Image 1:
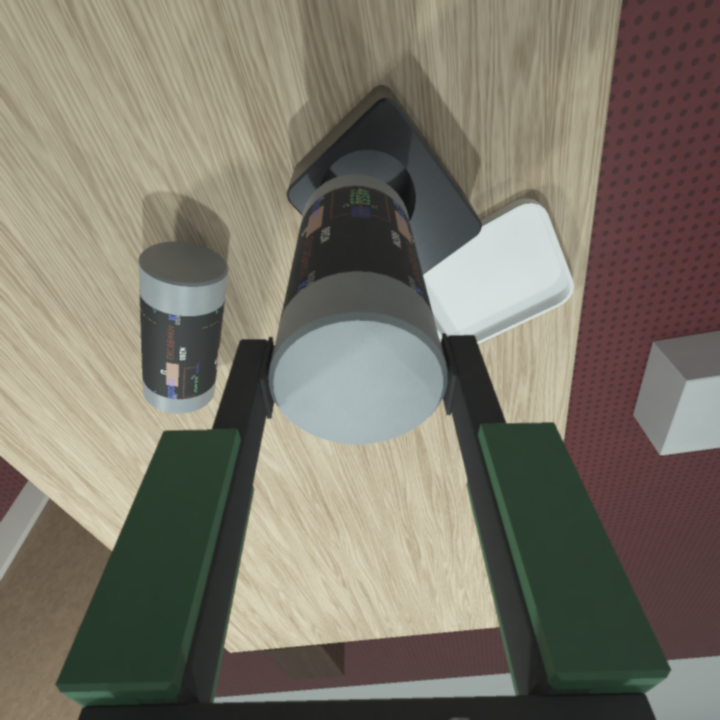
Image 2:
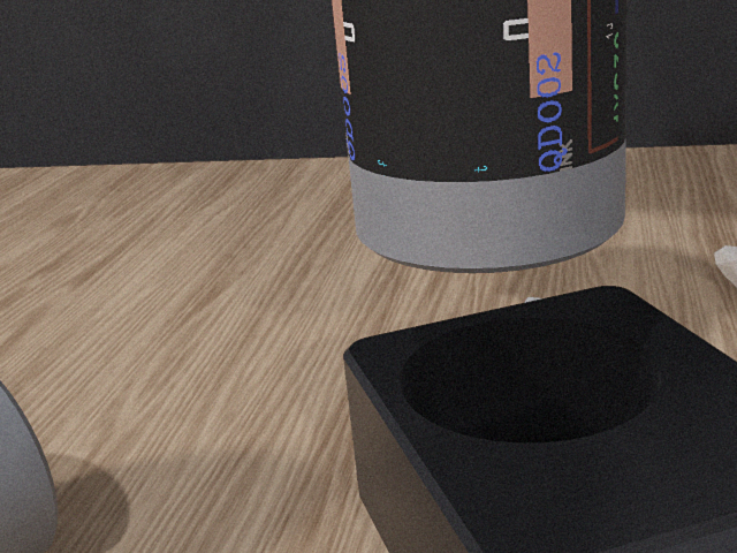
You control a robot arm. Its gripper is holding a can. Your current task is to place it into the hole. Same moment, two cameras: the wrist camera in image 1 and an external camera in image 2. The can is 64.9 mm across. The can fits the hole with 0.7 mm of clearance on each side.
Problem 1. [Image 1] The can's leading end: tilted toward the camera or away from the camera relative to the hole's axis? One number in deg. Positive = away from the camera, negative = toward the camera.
0
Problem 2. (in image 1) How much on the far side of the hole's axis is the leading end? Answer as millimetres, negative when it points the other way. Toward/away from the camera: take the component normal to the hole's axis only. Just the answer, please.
1
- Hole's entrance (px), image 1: [367, 202]
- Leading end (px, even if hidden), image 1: [355, 228]
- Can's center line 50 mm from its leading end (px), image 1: [356, 267]
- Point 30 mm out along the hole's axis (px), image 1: [368, 219]
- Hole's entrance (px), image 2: [527, 372]
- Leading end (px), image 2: [488, 225]
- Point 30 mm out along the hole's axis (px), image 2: [523, 265]
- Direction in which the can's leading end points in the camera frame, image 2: [0.09, 0.92, 0.38]
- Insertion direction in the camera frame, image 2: [0.09, 0.92, 0.38]
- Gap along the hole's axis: 40 mm
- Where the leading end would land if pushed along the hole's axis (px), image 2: [495, 370]
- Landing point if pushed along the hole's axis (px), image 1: [354, 203]
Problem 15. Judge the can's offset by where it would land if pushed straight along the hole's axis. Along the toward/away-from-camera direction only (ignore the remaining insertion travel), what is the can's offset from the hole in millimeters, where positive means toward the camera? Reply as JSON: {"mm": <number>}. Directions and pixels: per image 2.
{"mm": -2}
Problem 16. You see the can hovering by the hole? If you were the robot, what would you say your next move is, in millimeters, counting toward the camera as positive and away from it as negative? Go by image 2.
+2 mm
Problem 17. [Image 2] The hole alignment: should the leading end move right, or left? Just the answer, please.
Right
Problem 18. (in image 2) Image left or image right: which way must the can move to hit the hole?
Image right
